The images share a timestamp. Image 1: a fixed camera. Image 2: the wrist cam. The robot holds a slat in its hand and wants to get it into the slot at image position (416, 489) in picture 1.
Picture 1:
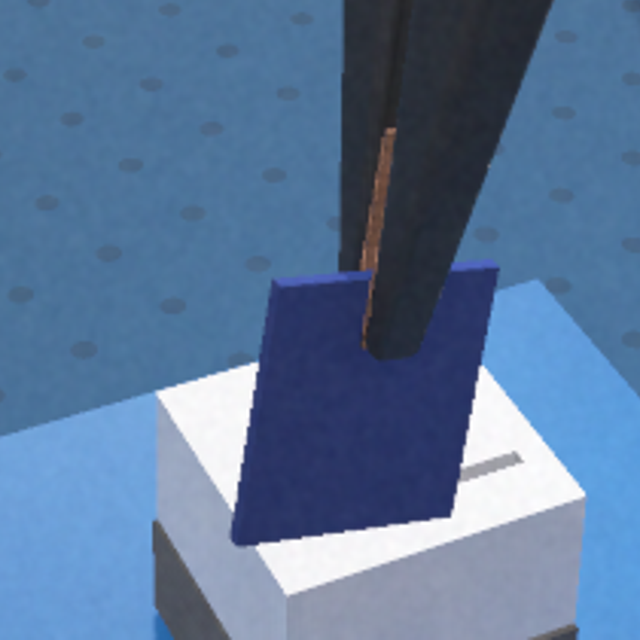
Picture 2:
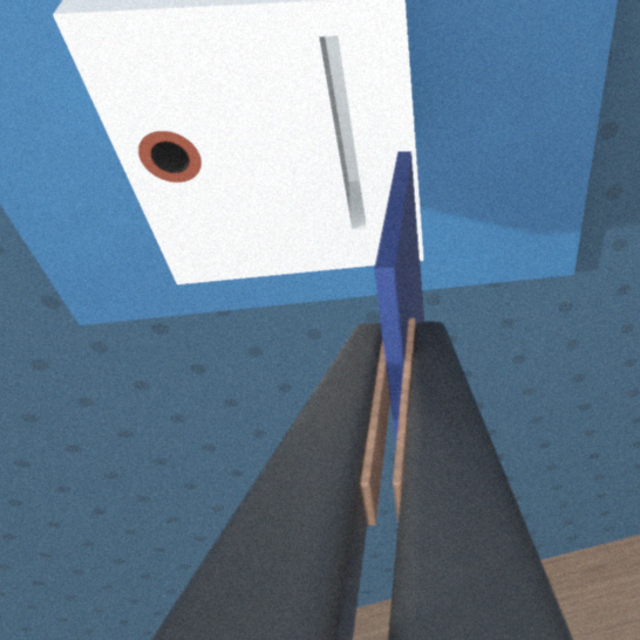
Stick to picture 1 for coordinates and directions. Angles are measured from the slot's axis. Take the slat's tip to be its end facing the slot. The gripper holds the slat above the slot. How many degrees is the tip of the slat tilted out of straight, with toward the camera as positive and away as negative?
+12°
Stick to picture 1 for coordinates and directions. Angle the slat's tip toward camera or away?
away
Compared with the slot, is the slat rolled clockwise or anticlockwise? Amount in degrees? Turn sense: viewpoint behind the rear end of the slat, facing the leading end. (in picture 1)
0 deg
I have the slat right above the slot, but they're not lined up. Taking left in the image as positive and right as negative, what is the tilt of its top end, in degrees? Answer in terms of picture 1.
-7°
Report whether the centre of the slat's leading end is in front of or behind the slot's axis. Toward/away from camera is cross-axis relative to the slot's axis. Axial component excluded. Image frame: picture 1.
In front
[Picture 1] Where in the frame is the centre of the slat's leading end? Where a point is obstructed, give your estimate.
(342, 528)
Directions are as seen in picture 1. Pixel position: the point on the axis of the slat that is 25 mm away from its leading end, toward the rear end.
(368, 382)
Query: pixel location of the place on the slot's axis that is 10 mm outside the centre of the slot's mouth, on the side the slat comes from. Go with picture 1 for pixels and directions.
(419, 441)
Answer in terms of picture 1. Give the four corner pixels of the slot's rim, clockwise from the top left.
(305, 518), (515, 450), (525, 462), (313, 530)
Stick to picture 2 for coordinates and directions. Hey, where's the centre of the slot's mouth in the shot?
(345, 144)
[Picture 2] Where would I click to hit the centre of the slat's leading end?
(412, 244)
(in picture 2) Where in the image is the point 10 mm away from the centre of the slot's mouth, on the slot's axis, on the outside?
(347, 175)
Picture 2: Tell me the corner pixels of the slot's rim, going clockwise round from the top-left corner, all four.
(318, 36), (338, 35), (367, 228), (351, 229)
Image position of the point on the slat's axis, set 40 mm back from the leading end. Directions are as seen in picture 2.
(398, 369)
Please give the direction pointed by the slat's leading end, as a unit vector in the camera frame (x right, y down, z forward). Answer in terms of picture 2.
[-0.03, -0.61, 0.79]
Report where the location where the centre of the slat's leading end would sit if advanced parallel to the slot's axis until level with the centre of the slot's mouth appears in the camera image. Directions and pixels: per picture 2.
(408, 222)
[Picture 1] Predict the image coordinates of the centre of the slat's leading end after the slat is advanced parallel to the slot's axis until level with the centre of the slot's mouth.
(341, 565)
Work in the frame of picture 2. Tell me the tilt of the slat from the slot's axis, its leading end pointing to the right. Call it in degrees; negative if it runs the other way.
7
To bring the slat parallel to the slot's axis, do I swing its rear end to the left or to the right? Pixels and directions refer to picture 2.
Right
